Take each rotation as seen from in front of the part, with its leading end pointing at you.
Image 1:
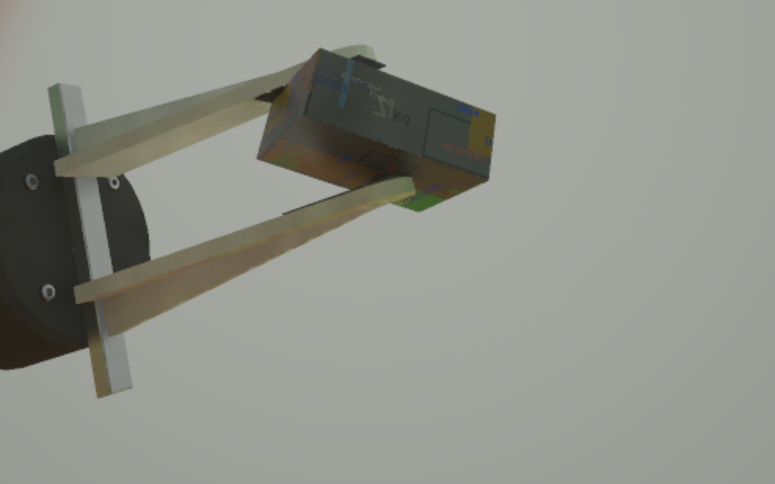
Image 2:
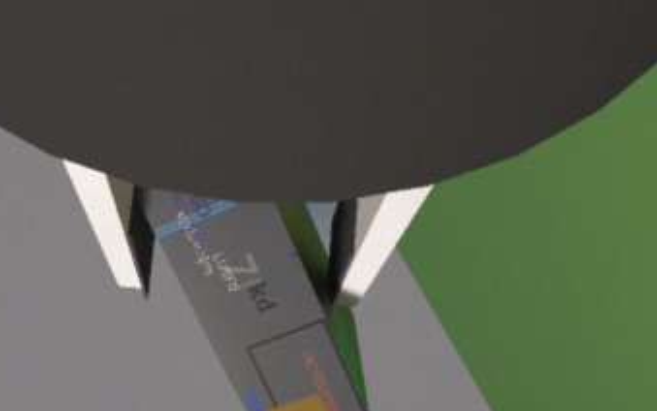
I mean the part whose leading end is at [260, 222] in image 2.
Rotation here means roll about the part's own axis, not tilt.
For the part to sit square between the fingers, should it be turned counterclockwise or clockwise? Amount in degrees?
29° counterclockwise
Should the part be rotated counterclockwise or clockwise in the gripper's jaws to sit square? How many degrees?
29° counterclockwise
